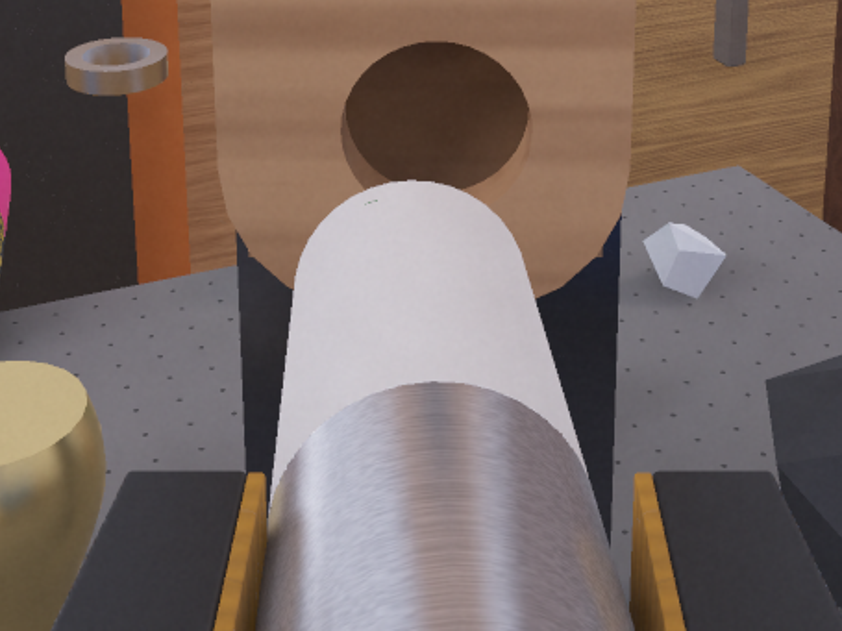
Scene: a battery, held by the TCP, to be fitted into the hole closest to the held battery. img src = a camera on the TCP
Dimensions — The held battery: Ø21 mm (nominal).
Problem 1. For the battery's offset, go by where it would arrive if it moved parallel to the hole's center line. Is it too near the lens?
No

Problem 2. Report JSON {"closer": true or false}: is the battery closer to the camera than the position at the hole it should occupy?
{"closer": false}

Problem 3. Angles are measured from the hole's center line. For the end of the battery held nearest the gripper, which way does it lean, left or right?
right

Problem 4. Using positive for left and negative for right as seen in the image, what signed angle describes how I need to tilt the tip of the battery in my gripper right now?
-3°

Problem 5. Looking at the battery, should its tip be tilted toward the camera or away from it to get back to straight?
toward

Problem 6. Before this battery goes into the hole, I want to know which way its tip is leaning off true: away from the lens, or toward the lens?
Away from the lens

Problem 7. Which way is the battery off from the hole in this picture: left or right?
left
